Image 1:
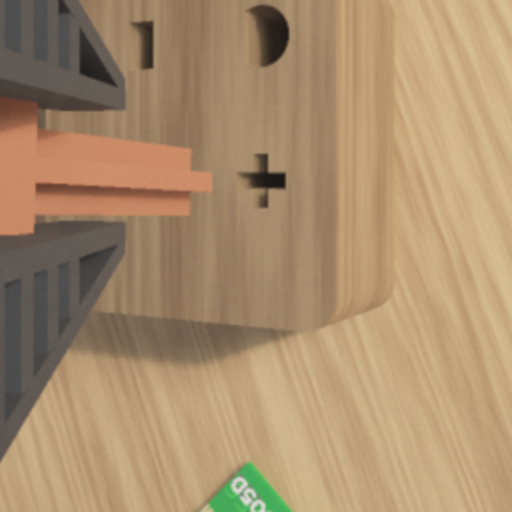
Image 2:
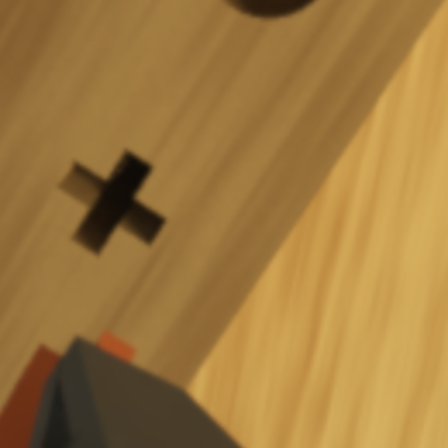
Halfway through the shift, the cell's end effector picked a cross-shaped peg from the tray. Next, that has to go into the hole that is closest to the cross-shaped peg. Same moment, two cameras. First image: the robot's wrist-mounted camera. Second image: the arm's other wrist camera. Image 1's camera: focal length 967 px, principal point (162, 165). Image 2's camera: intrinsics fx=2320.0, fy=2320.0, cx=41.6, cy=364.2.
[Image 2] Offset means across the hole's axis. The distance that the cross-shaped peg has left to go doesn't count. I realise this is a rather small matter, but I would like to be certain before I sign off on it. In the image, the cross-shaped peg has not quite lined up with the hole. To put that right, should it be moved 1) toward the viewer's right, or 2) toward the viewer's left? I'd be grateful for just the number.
2

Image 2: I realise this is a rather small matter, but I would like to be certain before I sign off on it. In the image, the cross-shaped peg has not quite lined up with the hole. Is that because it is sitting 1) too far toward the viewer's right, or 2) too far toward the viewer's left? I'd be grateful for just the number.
1

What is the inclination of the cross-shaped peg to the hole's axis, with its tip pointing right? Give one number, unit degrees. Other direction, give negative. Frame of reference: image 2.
-3

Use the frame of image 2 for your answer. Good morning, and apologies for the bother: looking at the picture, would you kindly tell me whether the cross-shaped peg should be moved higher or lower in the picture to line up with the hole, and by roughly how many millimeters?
Higher, by 3 mm

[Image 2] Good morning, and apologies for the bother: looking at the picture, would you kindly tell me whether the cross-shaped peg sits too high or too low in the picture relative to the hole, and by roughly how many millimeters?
Too low, by 3 mm
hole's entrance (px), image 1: (260, 180)
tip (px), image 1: (184, 182)
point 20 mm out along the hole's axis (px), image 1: (211, 182)
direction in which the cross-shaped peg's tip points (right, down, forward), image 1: [0.50, 0.05, 0.86]
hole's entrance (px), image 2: (111, 203)
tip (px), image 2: (88, 389)
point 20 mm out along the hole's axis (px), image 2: (67, 263)
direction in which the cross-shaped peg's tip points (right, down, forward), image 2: [0.17, -0.31, 0.94]
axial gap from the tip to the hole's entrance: 0.042 m
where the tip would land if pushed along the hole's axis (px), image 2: (177, 241)
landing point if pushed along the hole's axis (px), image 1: (294, 179)
